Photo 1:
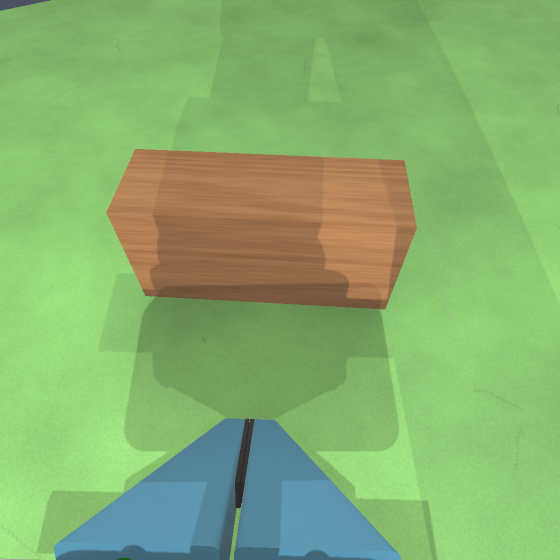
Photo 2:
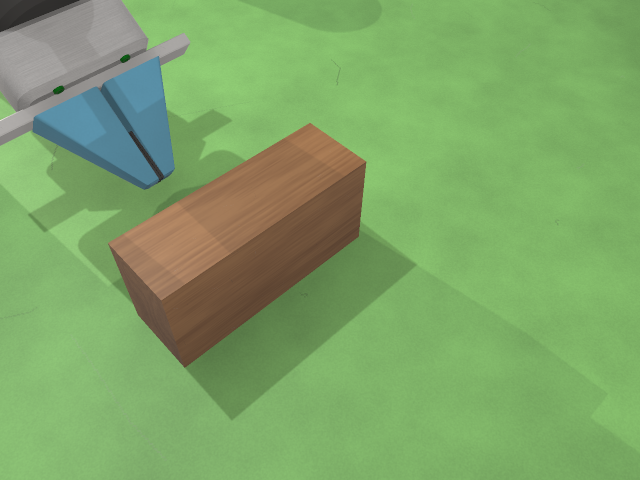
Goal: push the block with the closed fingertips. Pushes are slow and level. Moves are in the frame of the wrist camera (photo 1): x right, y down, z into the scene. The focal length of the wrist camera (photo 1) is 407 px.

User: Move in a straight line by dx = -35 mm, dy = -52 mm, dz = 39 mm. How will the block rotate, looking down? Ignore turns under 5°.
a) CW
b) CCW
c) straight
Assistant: a
